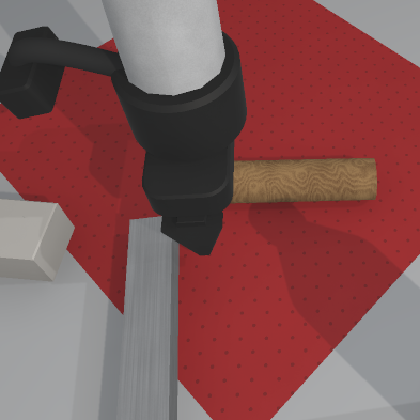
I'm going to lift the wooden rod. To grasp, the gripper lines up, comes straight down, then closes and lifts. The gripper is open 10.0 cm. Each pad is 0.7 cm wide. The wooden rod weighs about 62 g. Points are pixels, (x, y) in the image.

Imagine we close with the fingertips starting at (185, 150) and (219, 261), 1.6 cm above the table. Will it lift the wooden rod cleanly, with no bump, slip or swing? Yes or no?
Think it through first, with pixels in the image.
Way in: clear.
The fingers overlap it by 0.9 cm from their tips.
They only catch its edge, so the first finger pushes it aside.
Answer: No
